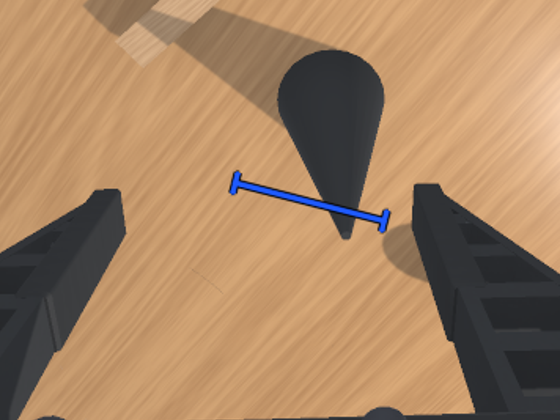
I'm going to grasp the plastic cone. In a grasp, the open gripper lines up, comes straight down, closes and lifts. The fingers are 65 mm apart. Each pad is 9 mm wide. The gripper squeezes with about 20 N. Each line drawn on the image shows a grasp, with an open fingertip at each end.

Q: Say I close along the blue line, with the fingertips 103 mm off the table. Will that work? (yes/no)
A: yes
